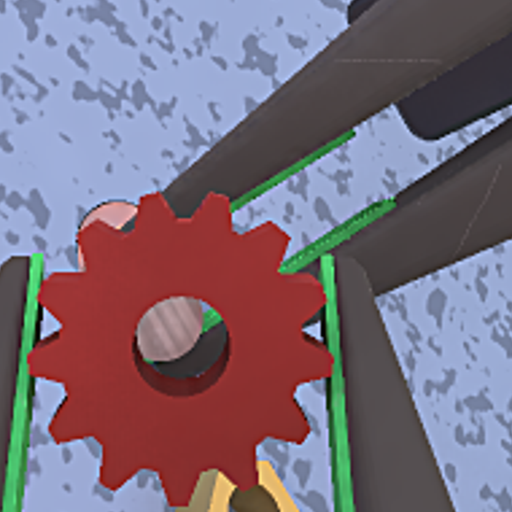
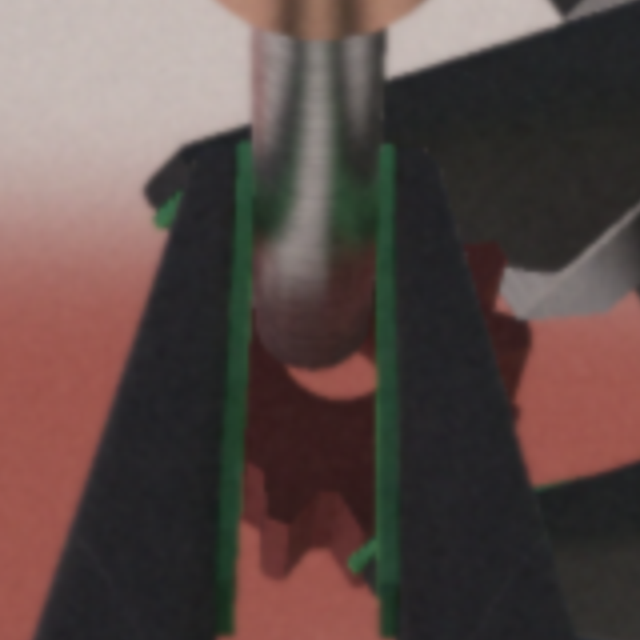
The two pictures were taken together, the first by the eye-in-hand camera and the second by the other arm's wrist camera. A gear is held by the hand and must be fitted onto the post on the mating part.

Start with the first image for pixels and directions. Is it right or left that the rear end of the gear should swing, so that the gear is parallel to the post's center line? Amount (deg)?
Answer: right, 4°
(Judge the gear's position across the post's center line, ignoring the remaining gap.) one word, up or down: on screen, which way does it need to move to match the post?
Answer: up
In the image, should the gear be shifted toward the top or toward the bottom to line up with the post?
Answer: Toward the top
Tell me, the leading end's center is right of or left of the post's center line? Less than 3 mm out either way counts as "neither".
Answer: neither
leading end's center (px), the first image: [181, 332]
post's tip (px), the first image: [161, 318]
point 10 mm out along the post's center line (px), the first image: [169, 331]
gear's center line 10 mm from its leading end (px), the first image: [181, 346]
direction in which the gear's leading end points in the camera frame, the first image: [-0.05, 0.14, 0.99]
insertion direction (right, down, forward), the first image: [-0.12, 0.14, 0.98]
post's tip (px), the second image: [312, 316]
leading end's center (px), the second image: [340, 338]
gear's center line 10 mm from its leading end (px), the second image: [331, 399]
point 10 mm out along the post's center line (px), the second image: [311, 389]
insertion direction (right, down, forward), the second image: [0.03, -0.64, -0.76]
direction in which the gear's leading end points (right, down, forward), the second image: [0.07, -0.60, -0.80]
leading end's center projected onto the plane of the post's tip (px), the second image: [340, 330]
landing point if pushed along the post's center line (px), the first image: [180, 330]
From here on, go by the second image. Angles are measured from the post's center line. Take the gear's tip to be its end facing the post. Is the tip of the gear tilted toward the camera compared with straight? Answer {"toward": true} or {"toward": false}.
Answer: {"toward": true}
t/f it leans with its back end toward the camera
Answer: false
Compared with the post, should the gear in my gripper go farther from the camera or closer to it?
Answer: It should go farther from the camera.
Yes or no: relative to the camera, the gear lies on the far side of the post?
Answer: No
